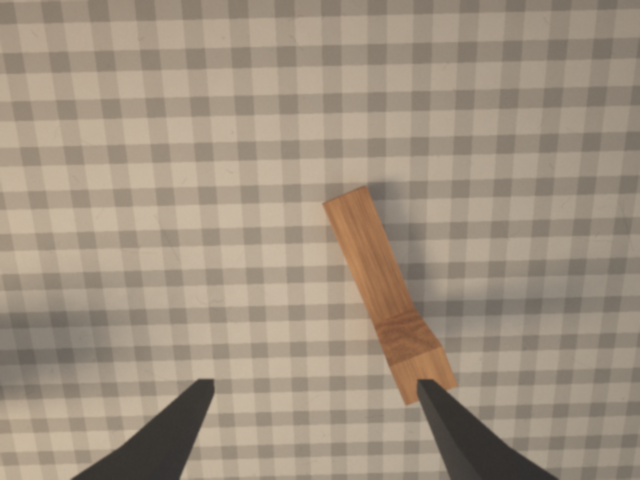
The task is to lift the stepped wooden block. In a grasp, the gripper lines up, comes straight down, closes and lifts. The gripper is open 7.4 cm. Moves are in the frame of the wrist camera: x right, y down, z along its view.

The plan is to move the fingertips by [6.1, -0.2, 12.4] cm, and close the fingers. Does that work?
No.
